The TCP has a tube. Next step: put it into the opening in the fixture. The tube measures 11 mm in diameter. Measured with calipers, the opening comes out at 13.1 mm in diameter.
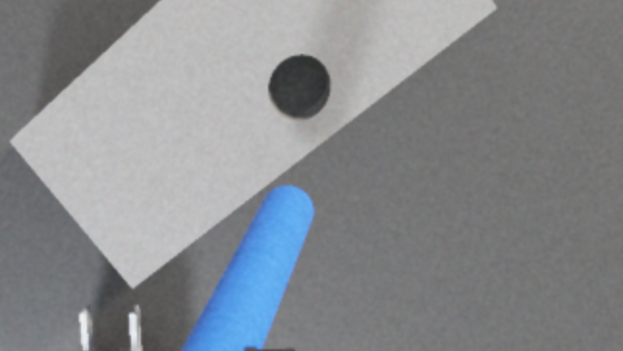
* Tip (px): (286, 211)
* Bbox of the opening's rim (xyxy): [268, 54, 330, 121]
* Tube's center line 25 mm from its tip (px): (264, 259)
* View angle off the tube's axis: 22°
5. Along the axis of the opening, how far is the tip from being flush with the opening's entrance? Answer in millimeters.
Hard to tell from nearly end-on: about 8 to 28 mm. A side view would settle it.
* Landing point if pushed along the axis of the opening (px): (286, 197)
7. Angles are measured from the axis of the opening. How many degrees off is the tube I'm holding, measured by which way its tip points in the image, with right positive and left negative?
9°
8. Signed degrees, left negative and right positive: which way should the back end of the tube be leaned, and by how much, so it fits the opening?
+9°
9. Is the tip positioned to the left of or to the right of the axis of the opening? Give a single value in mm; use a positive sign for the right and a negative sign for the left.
-1.1
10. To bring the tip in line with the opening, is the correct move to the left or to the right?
Right
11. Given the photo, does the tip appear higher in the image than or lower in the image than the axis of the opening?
Lower
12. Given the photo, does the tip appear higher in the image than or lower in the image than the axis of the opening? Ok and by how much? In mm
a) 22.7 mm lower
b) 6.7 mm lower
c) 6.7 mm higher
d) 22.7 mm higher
a
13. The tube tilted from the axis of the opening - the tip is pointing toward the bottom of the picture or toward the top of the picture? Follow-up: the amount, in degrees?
8° up
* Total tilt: 12°
